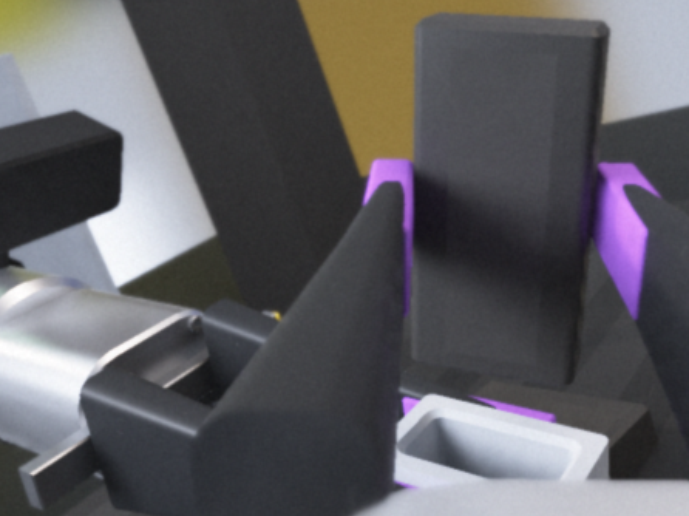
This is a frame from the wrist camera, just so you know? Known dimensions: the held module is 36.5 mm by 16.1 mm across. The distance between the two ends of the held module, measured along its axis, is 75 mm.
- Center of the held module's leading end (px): [496, 360]
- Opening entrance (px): [487, 446]
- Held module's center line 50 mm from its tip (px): [506, 147]
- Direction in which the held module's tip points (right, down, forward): [-0.02, 0.94, 0.35]
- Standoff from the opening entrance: 18.4 mm
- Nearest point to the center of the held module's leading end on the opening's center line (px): [480, 376]
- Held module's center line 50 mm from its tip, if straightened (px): [478, 148]
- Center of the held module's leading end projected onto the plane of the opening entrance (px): [501, 429]
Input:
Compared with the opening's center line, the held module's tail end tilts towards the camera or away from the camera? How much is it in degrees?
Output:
0°
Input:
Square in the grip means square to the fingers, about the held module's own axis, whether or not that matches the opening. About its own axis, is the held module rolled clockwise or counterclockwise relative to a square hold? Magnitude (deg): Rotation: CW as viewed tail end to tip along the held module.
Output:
Clockwise, 17°
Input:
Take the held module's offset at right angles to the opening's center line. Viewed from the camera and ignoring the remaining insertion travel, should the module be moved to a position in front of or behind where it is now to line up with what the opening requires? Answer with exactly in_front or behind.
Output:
in_front
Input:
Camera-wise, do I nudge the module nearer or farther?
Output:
nearer
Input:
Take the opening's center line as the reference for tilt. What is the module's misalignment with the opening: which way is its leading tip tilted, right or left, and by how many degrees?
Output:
Left, 7 degrees
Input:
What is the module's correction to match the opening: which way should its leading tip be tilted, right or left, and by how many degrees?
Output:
Right, 7 degrees
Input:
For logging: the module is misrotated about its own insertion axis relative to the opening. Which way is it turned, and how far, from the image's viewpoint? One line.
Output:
counterclockwise 14 degrees
